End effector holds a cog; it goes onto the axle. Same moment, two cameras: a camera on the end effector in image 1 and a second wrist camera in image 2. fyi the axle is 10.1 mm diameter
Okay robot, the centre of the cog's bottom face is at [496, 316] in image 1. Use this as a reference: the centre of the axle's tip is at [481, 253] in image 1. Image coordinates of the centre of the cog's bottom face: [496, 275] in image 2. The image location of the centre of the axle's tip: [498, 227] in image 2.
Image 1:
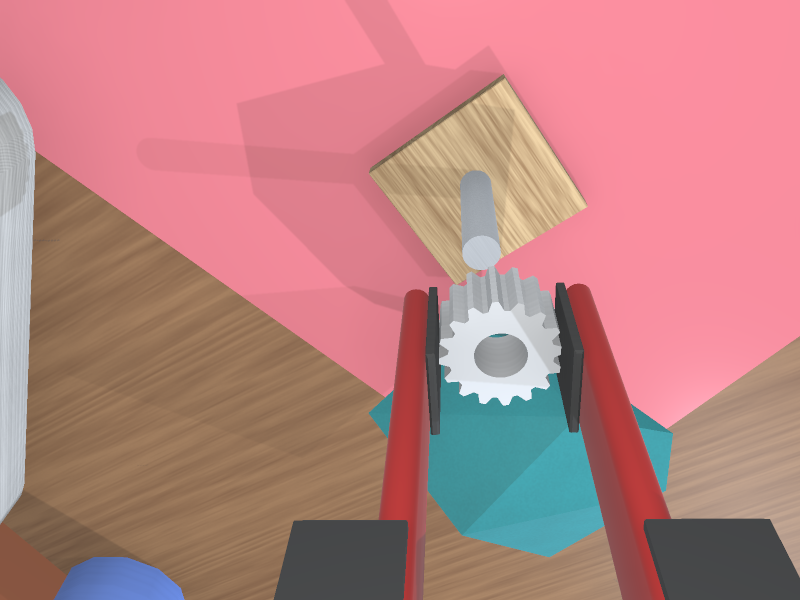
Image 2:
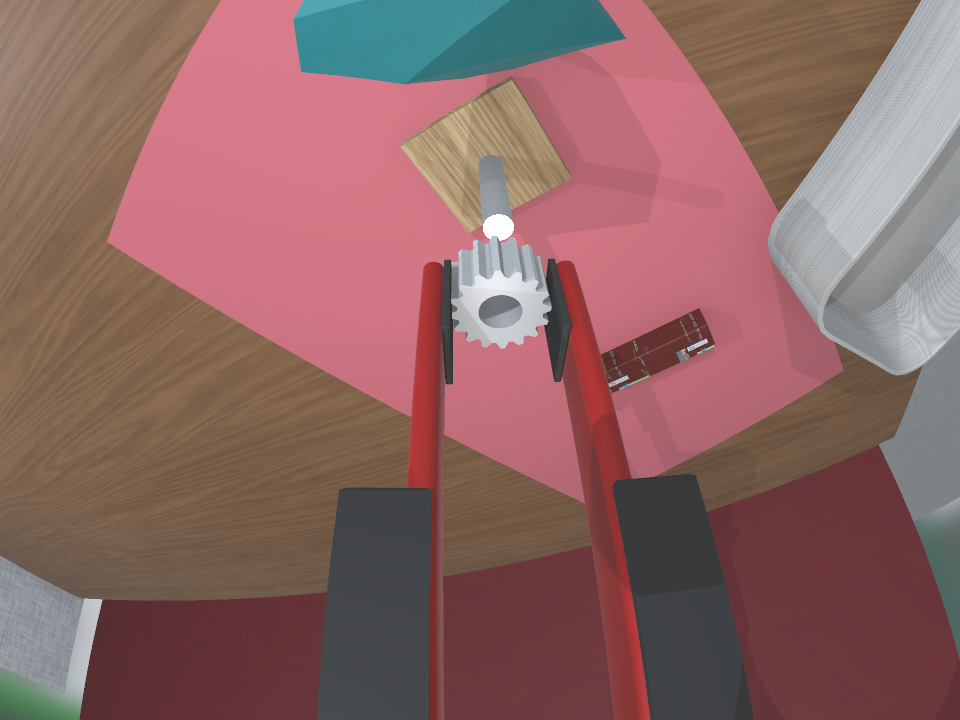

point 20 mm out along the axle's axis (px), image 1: [484, 290]
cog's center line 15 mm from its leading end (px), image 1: [500, 354]
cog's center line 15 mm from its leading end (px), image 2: [500, 310]
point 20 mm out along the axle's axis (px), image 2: [502, 263]
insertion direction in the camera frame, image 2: [-0.03, -0.73, 0.69]
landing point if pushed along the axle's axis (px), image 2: [491, 222]
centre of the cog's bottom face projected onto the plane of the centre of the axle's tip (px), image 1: [490, 259]
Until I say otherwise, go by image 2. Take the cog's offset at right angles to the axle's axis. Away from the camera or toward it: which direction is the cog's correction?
Away from the camera.
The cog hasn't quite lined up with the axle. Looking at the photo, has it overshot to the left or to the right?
It has overshot to the left.
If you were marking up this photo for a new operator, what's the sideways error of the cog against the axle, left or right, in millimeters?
Left, 2.0 mm
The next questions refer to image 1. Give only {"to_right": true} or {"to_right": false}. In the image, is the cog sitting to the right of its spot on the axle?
{"to_right": true}
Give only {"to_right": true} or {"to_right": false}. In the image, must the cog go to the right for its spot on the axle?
{"to_right": false}
